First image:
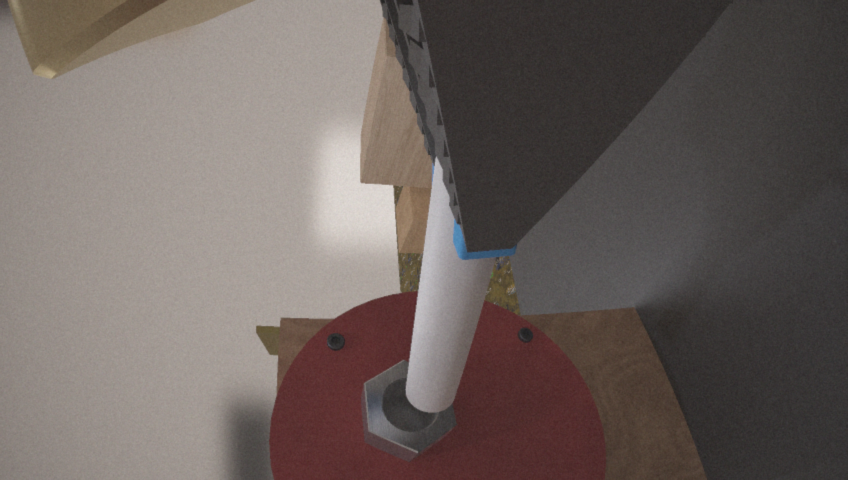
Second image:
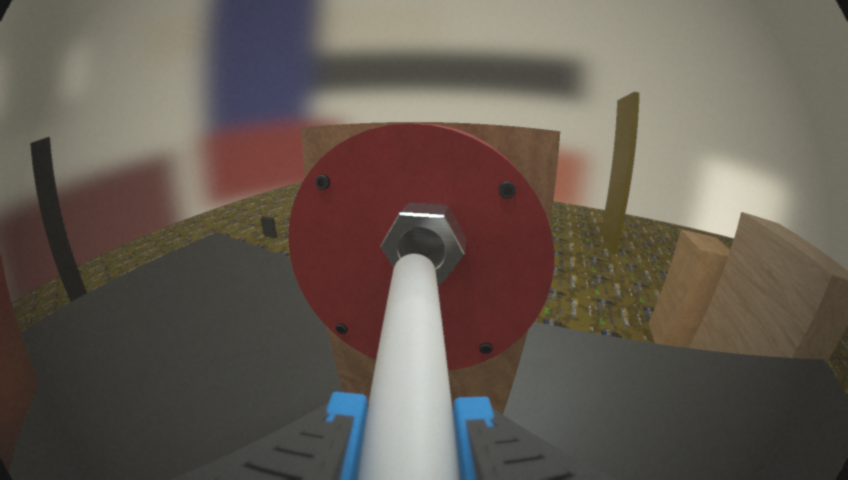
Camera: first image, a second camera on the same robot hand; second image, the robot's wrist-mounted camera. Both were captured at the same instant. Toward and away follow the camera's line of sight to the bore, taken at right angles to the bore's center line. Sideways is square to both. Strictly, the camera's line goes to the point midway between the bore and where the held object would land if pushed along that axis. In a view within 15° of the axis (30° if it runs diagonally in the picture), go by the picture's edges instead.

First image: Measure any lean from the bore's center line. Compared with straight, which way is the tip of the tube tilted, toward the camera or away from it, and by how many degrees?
Toward the camera, 6°
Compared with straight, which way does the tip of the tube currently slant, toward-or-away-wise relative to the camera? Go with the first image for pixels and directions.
Toward the camera
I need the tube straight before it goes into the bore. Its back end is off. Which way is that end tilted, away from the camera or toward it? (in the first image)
Away from the camera.
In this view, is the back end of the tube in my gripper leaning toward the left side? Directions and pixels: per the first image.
Yes
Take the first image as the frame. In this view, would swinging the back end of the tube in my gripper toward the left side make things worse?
Yes
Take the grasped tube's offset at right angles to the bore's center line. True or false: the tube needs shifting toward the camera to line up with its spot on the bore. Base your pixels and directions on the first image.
True
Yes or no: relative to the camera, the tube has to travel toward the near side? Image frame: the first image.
Yes
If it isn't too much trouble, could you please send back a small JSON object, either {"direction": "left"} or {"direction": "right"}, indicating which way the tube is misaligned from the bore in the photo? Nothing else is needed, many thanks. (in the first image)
{"direction": "right"}
